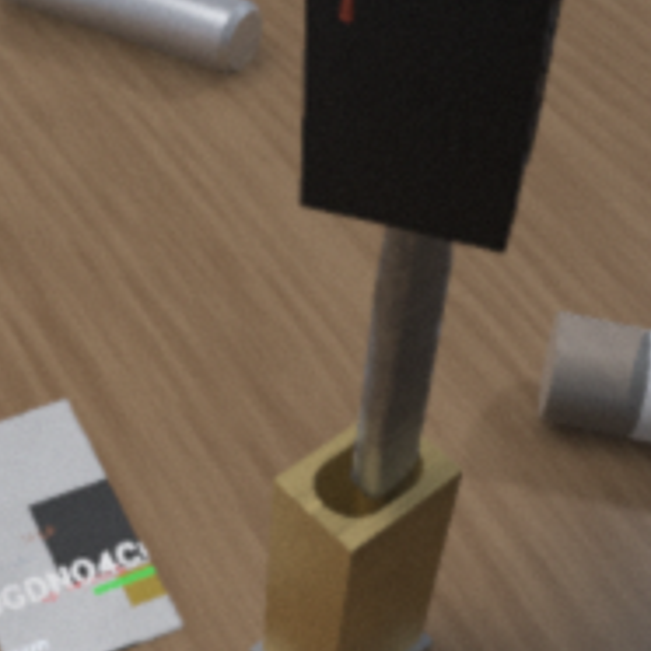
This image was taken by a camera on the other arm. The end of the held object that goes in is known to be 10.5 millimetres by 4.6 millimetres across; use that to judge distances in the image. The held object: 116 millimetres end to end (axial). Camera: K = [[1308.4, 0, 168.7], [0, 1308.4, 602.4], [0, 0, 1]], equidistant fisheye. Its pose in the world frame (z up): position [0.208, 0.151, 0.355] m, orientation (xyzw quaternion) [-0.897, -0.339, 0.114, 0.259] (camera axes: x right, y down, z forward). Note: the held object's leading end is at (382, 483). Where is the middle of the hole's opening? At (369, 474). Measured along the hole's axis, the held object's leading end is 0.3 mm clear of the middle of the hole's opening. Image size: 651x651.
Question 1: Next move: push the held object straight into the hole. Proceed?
Yes. It's lined up and straight, so guide it straight in.
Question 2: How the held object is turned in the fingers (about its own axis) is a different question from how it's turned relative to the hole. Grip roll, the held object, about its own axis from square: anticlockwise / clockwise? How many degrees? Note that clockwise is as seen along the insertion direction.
31° clockwise
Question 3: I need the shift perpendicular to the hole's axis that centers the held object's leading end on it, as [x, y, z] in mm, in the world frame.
[-2.4, 0.3, 0.0]
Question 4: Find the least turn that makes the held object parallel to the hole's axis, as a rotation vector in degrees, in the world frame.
[0, 0, 0]
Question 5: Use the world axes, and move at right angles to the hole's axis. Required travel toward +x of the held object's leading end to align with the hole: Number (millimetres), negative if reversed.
-2.4
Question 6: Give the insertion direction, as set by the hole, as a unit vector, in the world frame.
[0.00, 0.00, -1.00]
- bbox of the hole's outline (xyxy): [313, 432, 424, 518]
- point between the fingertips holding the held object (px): (424, 162)
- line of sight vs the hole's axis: 39°
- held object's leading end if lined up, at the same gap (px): (369, 472)
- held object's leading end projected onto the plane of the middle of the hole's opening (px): (381, 485)
